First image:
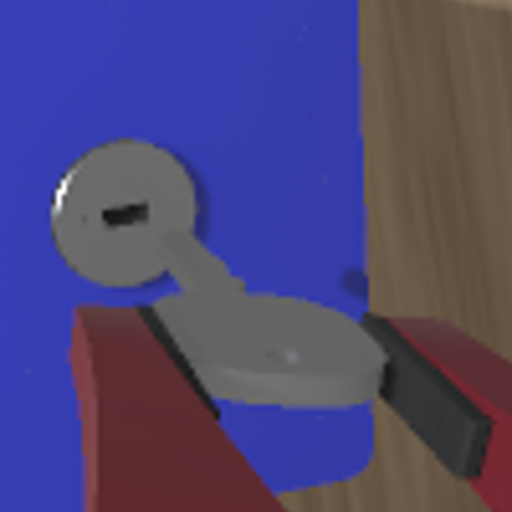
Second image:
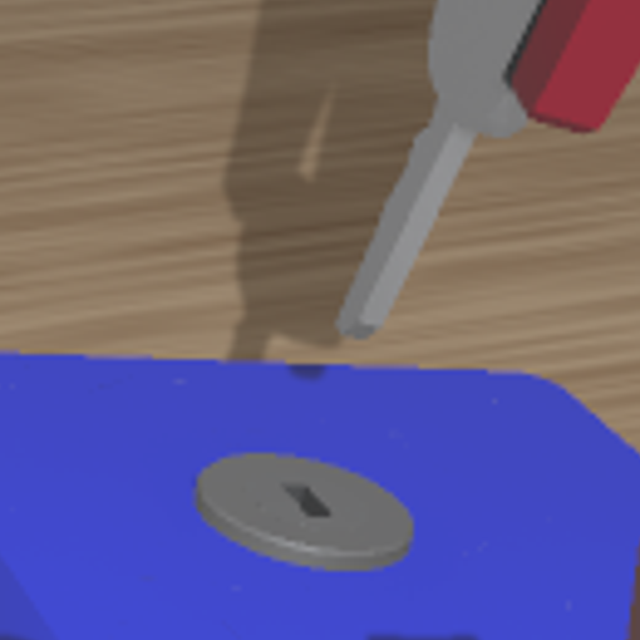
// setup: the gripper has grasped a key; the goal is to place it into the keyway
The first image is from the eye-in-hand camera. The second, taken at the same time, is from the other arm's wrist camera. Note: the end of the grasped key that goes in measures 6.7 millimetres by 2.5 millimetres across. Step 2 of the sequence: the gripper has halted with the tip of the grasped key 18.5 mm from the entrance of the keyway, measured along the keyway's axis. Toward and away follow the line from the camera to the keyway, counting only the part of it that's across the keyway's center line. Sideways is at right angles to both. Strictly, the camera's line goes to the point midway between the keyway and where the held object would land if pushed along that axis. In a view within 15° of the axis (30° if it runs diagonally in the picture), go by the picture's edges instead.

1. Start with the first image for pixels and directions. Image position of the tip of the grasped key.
(176, 238)

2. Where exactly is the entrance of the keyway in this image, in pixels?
(126, 215)

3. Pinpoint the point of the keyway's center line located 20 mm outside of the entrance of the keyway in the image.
(181, 240)

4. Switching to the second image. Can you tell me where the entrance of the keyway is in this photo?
(306, 500)

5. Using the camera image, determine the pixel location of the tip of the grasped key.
(349, 332)

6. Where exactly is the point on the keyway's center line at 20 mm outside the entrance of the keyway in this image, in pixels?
(352, 318)

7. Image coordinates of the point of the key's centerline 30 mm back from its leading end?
(479, 64)

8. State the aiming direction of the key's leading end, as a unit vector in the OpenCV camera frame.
[-0.34, 0.79, 0.52]

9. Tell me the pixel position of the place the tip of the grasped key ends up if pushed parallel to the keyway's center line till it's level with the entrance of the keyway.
(306, 501)

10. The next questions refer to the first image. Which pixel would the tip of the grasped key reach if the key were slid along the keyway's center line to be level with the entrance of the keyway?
(125, 215)

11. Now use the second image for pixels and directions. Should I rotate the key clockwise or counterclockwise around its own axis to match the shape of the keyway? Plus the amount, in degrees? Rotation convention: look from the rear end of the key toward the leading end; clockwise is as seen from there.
Hard to tell from this view: probably between 14° clockwise and 15° counterclockwise. A closer look or another angle would help.

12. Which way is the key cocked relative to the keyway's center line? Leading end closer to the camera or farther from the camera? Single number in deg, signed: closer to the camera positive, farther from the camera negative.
-5

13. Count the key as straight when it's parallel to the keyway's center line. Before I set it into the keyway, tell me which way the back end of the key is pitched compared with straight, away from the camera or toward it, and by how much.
Toward the camera by 5°
